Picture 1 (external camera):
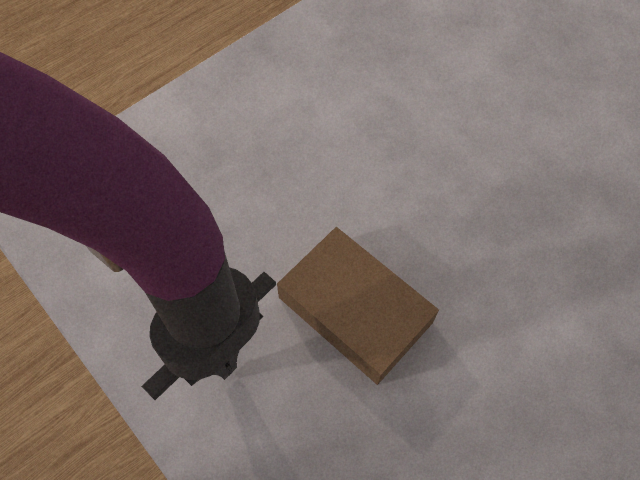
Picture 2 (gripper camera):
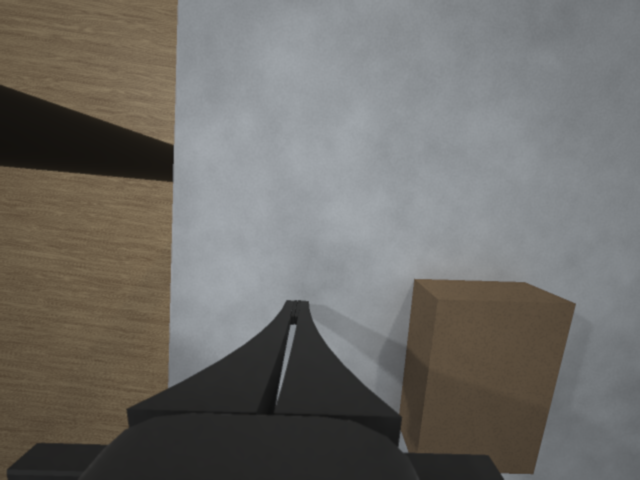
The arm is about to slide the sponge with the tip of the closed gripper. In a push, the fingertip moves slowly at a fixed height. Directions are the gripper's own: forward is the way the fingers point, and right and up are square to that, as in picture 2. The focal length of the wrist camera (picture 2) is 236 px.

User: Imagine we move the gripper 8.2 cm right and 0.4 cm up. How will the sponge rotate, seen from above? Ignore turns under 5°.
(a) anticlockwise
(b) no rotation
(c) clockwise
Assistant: c

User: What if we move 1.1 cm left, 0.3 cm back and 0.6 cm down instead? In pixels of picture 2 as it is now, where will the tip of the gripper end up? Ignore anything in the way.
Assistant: [276, 315]
